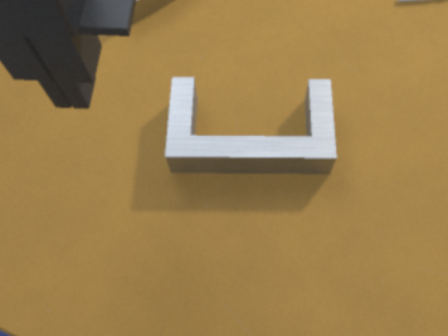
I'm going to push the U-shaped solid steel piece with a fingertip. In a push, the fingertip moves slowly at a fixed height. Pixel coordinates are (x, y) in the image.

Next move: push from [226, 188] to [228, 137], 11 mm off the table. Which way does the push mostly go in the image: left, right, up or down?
up

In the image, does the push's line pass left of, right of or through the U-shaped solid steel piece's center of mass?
Left of it

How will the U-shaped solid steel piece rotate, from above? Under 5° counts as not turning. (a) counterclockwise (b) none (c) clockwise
c
